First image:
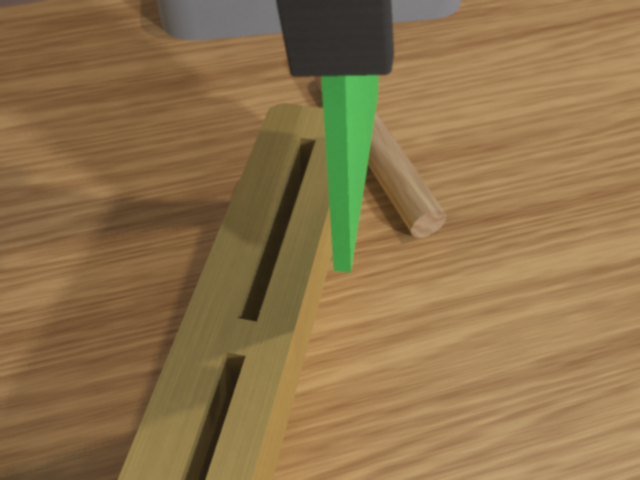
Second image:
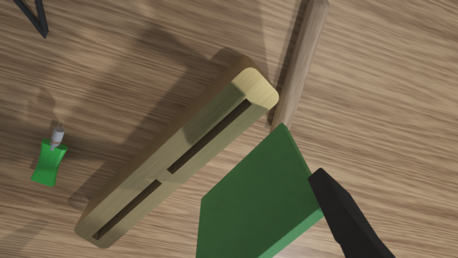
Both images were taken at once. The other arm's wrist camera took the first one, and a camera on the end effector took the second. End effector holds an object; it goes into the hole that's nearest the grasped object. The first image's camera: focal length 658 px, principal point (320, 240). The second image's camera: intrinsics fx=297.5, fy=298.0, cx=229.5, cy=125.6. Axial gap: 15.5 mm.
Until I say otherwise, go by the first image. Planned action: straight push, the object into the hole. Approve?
No. Tilt the object's back end 3° to the right, pivoting on its leading end. Turn it 4° clockwise, as seen from its back end. Move the object 21.6 mm to the left and 3.2 mm nearer to the camera. Then guide it straight in.
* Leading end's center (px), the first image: (358, 172)
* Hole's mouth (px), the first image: (280, 219)
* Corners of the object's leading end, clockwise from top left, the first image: (364, 94), (378, 94), (350, 273), (333, 271)
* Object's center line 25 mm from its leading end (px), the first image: (357, 98)
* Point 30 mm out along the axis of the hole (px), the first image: (275, 141)
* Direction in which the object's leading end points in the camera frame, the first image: [0.05, 0.63, 0.77]
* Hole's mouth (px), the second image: (207, 138)
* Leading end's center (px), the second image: (242, 164)
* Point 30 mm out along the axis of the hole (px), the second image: (207, 165)
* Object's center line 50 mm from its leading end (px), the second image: (250, 224)
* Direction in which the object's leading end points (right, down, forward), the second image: [-0.03, -0.39, 0.92]
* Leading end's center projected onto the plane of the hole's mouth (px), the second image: (239, 150)
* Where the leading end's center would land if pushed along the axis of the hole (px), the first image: (355, 210)
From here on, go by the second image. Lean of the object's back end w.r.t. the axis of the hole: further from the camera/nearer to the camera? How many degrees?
Nearer, 3°
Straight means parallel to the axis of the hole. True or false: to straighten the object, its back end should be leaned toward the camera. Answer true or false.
false
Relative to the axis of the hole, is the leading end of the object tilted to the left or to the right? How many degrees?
Right, 2°
